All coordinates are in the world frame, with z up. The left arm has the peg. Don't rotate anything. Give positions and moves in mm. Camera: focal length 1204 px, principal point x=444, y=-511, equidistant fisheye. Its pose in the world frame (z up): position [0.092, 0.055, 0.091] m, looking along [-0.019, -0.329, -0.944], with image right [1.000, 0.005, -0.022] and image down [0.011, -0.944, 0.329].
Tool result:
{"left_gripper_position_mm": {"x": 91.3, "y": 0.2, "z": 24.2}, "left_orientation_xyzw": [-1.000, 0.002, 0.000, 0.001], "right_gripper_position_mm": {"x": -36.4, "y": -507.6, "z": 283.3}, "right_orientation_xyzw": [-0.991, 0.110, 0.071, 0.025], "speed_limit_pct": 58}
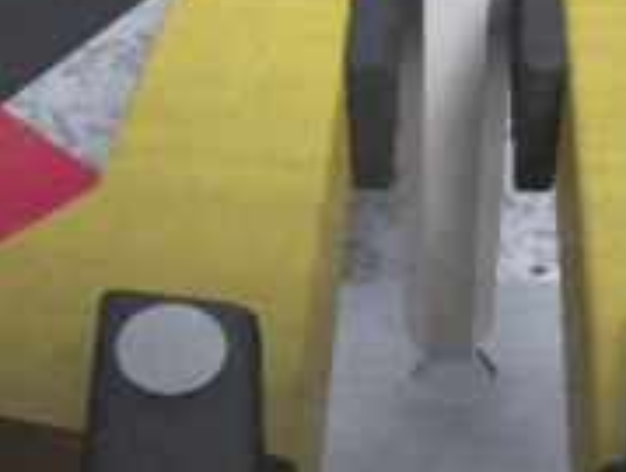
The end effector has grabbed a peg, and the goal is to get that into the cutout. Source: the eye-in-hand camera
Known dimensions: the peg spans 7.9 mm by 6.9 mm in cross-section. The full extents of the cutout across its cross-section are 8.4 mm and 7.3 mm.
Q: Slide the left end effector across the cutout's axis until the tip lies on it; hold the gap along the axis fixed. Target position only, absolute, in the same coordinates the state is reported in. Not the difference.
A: {"x": 91.3, "y": 0.2, "z": 24.2}

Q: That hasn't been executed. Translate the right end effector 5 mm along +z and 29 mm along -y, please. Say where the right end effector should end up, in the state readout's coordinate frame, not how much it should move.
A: {"x": -36.4, "y": -536.6, "z": 288.3}
